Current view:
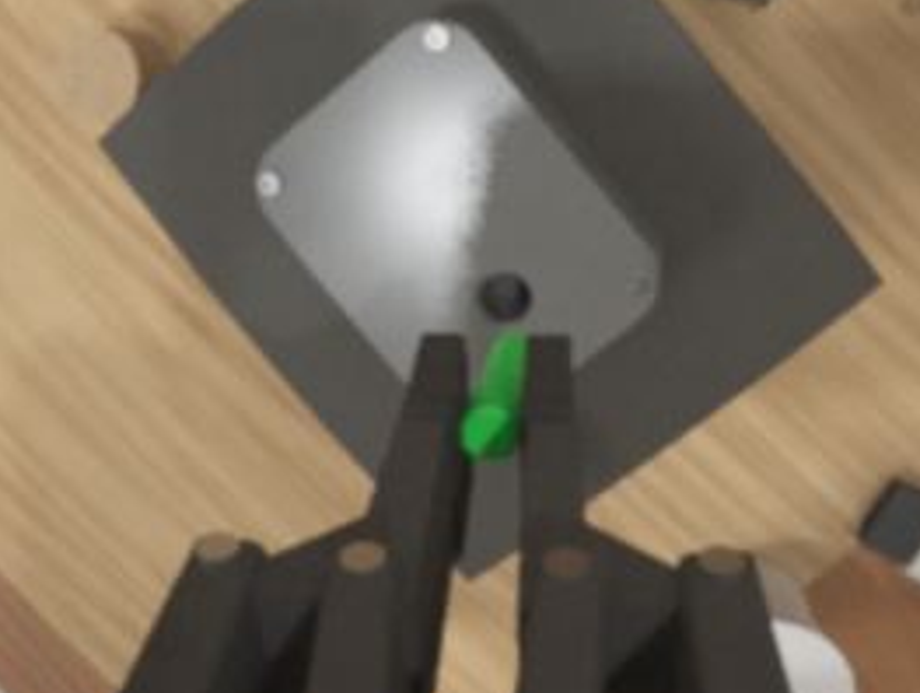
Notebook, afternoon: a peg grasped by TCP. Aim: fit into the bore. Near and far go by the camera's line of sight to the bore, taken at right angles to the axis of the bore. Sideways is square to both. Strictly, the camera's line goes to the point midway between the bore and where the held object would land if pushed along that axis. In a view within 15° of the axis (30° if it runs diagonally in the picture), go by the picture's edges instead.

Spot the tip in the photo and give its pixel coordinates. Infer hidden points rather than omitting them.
[517, 353]
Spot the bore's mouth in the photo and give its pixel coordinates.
[505, 298]
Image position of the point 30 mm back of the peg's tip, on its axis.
[495, 416]
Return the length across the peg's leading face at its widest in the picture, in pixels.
39 px
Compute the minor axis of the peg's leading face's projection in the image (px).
36 px
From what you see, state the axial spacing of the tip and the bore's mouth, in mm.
30.7 mm
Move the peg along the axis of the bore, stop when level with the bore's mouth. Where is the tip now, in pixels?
[540, 301]
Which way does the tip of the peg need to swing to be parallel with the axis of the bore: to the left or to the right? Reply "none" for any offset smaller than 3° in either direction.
none
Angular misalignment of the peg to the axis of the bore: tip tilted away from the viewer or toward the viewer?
Away
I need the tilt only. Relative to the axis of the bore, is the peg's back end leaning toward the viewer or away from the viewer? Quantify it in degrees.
Toward, 3°
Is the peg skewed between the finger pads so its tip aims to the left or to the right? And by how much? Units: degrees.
Right, 3°
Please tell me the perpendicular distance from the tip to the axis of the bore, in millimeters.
6.7 mm
